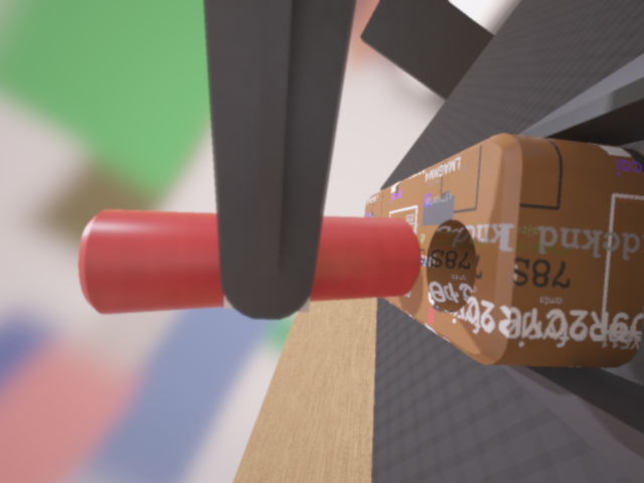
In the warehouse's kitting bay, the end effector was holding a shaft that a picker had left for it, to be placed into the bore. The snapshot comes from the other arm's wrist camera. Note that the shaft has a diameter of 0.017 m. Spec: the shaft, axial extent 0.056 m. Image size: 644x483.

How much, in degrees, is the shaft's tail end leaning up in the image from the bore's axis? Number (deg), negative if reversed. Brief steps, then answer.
Tip at [400, 256]
50 mm back along its center line: [140, 261]
If it were straight, that would be at [160, 240]
The difference has a component of 20.2 px down in the image
At about 5.43 px/mm, that's 20.2 / 5.43 = 3.7 mm
Its tail end leans asin(3.7 / 50) = 4° that way, so its tip points up in the image
Final answer: -4
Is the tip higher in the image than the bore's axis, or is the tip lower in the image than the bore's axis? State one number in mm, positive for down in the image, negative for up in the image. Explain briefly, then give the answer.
Tip at [400, 256], bore at [447, 265]
Gap along the axis ≈ 11.8 mm
Pushed straight in, it lands at [451, 260]
Its miss has a component of 6.0 px up in the image
Scale that way ≈ 4.44 px/mm
Offset = 6.0 / 4.44 = 1.4 mm
Final answer: -1.4
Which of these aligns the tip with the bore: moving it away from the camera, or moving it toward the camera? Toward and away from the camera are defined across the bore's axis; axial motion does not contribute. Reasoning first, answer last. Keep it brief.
Tip at [400, 256], bore at [447, 265]
Gap along the axis ≈ 11.8 mm
Pushed straight in, it lands at [451, 260]
Its miss has a component of 4.2 px toward the camera
Scale that way ≈ 2.38 px/mm
Offset = 4.2 / 2.38 = 1.8 mm
Final answer: Away
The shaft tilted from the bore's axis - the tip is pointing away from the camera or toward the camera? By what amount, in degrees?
Away, 11°
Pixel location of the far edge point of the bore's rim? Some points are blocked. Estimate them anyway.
[426, 264]
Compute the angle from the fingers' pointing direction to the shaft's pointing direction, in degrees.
90°
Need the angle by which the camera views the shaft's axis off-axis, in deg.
58°
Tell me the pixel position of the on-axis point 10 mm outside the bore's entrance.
[405, 263]
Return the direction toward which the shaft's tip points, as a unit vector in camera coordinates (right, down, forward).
[0.95, 0.00, 0.30]
